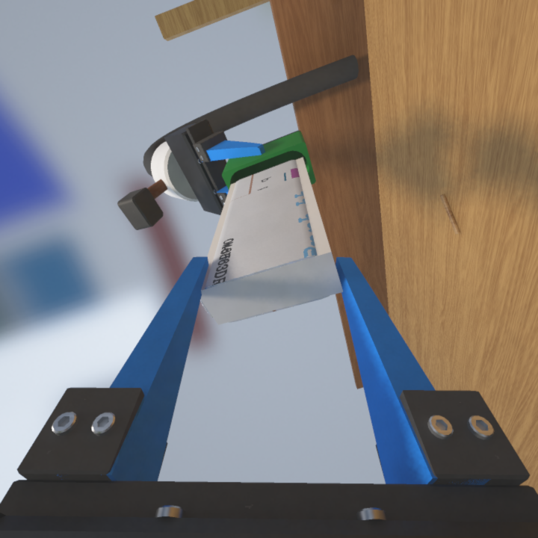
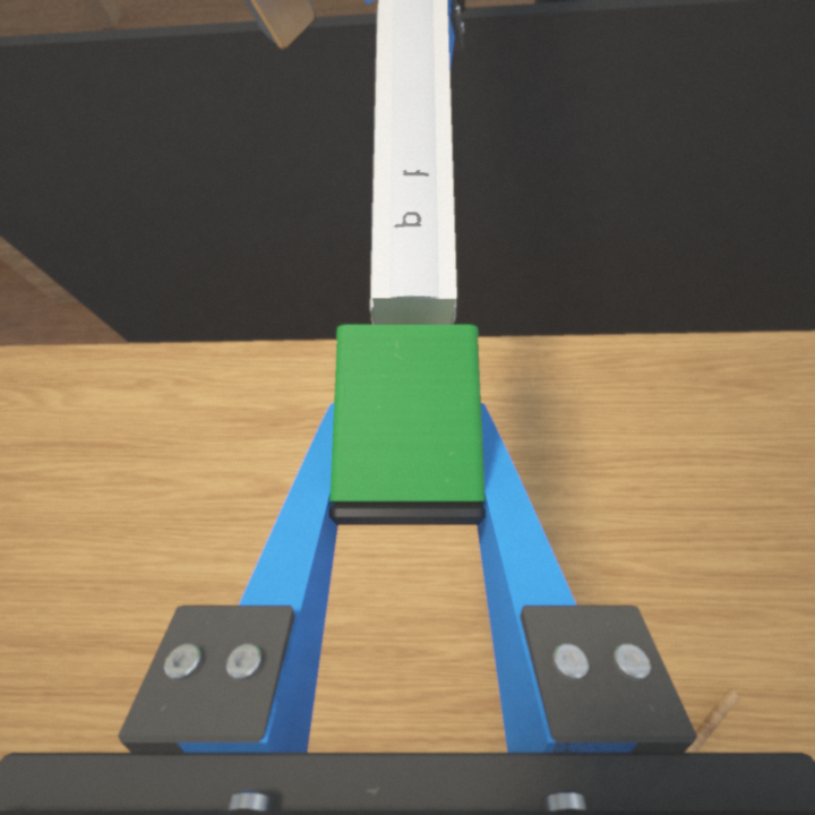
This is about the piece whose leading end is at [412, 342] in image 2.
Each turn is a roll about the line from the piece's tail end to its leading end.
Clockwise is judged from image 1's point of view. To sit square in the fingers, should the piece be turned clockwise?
Yes
